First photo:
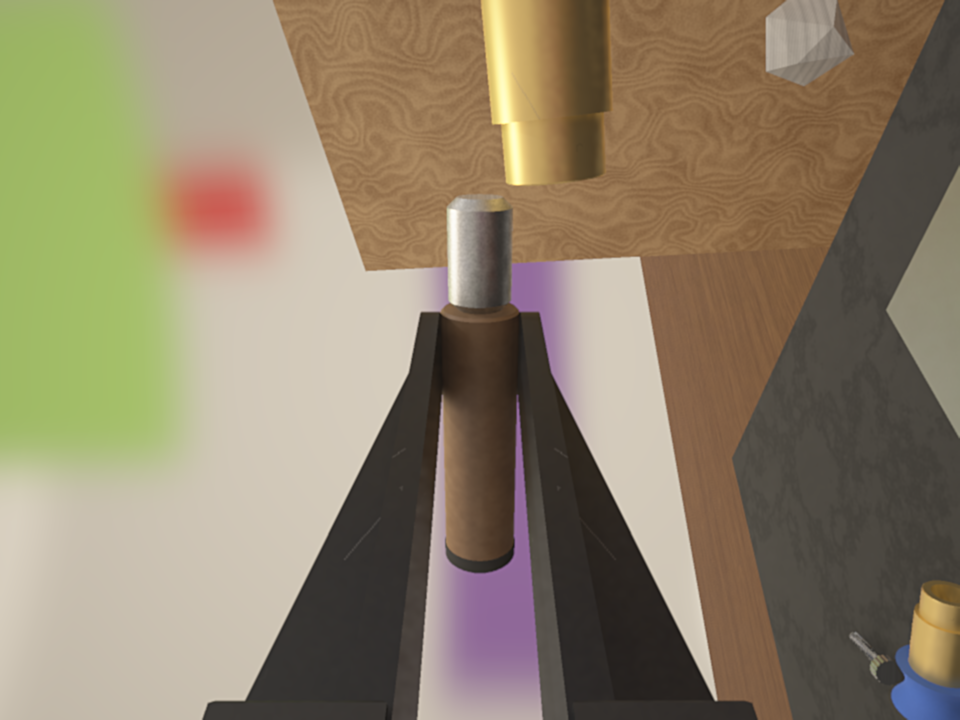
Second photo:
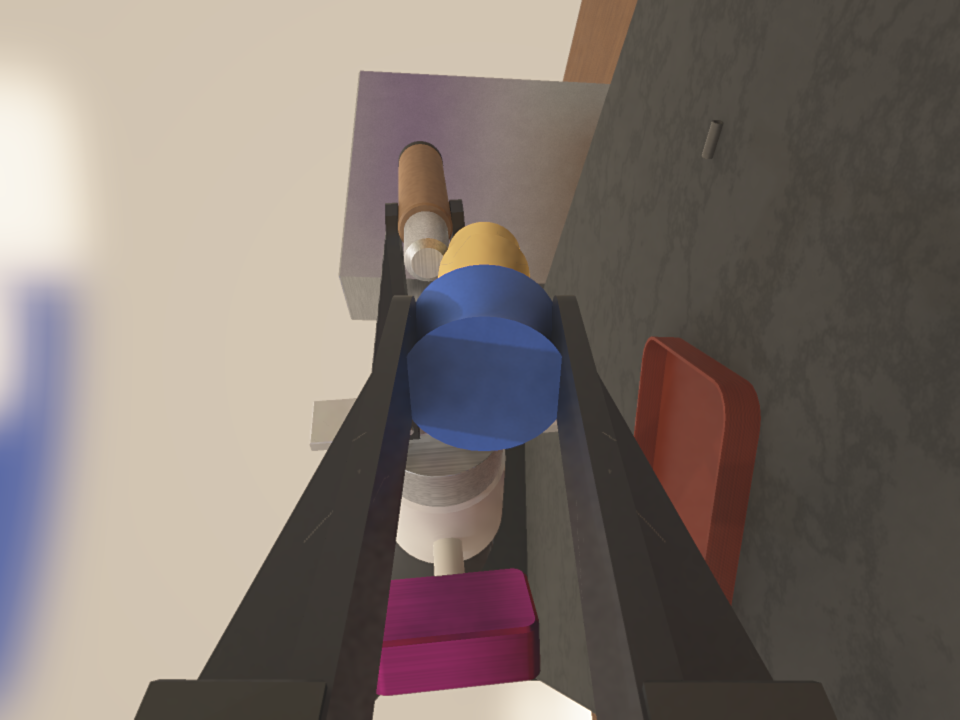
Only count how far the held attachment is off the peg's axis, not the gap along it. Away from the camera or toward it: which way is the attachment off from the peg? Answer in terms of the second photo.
toward

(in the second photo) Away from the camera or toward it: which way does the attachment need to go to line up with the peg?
away

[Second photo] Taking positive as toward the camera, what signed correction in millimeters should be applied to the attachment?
-1.3 mm

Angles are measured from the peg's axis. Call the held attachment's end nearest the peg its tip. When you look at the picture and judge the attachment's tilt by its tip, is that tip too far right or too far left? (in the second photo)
The tip is too far right.

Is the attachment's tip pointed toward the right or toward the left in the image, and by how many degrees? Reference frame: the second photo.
Toward the right, 6°

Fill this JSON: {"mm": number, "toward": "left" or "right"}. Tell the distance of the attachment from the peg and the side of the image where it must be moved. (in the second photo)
{"mm": 15.5, "toward": "left"}
